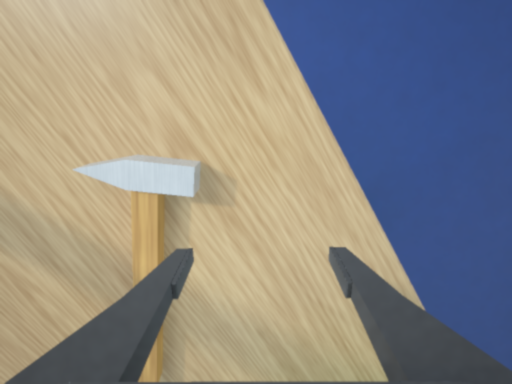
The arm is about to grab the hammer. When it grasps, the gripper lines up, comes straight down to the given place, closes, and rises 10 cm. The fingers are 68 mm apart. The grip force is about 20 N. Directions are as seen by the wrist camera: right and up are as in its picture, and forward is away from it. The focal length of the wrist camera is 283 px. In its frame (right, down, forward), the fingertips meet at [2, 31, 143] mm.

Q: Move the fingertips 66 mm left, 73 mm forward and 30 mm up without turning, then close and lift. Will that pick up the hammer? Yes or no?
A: Yes

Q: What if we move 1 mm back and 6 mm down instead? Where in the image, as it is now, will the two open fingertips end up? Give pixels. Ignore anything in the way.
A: [193, 266] and [329, 265]

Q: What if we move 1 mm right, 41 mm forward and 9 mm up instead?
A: [209, 227] and [314, 225]
